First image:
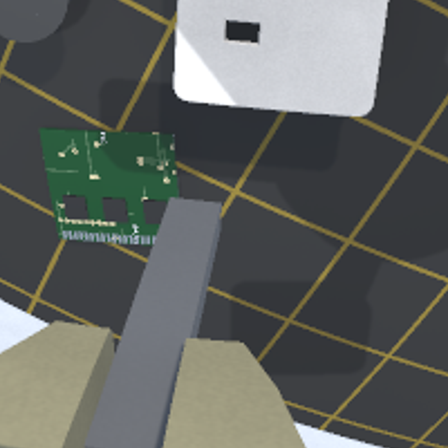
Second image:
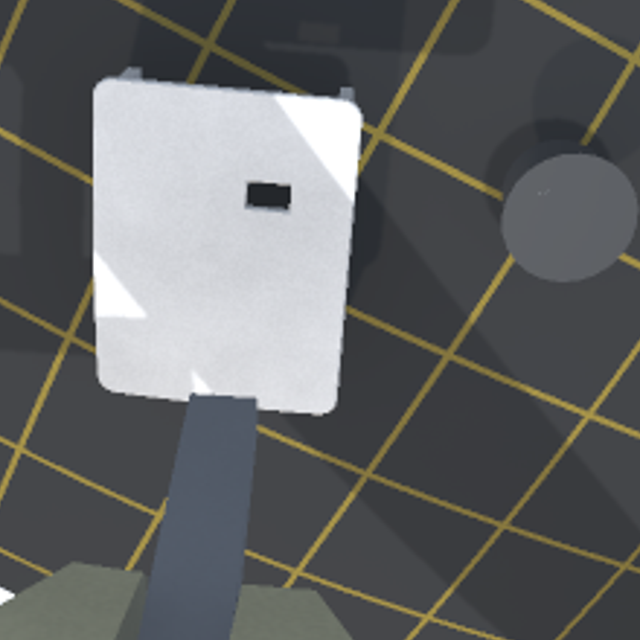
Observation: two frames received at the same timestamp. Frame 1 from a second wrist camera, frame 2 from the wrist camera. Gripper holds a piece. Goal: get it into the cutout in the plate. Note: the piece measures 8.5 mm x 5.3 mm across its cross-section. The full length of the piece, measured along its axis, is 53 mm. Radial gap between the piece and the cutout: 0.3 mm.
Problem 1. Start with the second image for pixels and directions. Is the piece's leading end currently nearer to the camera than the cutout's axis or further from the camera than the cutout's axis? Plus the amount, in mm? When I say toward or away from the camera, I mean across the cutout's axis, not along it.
2.7 mm nearer

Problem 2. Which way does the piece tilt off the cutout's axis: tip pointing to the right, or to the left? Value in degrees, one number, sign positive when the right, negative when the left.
-2

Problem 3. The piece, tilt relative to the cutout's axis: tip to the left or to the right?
Left

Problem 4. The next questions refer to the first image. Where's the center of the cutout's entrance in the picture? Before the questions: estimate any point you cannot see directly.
x=241, y=32

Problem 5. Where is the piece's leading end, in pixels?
x=195, y=213

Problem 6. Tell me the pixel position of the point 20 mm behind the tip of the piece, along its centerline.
x=174, y=288

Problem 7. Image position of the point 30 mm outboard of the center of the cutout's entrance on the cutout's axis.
x=232, y=78

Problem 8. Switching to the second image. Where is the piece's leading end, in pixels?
x=224, y=412

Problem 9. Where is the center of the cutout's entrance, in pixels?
x=268, y=197

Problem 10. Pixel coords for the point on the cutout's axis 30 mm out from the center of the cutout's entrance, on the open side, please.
x=252, y=259

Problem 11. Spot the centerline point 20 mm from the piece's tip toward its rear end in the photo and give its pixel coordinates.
x=207, y=515

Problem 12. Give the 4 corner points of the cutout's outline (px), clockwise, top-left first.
x=247, y=181, x=291, y=185, x=289, y=212, x=246, y=208

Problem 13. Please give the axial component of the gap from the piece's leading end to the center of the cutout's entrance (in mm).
80.5

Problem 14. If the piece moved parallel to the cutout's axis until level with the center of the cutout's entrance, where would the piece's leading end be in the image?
x=277, y=186

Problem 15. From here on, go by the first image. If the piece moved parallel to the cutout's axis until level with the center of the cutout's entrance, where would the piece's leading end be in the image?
x=235, y=40
